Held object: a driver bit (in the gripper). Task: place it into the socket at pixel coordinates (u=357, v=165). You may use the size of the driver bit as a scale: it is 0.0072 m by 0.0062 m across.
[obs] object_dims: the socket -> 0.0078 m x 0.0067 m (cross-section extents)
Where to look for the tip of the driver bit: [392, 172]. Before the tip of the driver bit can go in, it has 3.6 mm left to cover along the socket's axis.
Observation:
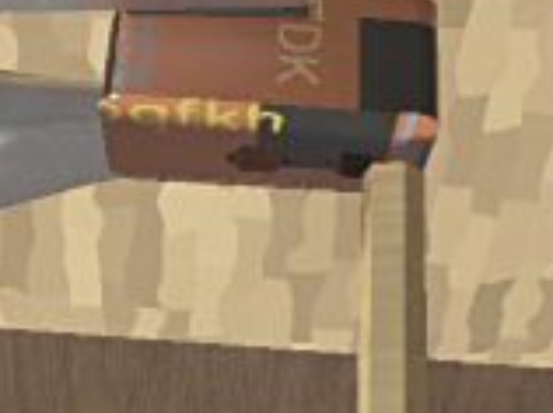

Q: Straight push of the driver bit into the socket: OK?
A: Not yet. Twist the driver bit 19.4° clockwise, as seen from its tail end. Shift the driver bit 4 mm to the left and 6 mm away from the viewer. Then guide it straight in.
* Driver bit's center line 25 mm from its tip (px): [393, 391]
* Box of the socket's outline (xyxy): [326, 152, 388, 178]
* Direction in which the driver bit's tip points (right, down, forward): [-0.01, -0.88, 0.48]
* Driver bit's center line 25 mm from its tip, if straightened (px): [393, 391]
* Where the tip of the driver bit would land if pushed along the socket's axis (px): [392, 143]
